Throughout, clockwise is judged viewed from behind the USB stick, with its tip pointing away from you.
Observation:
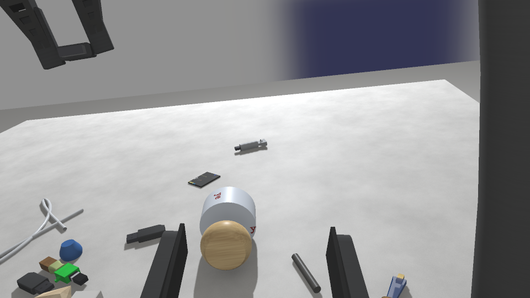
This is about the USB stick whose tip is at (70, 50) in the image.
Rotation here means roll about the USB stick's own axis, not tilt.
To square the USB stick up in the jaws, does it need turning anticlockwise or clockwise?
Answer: clockwise

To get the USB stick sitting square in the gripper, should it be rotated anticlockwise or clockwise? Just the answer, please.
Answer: clockwise
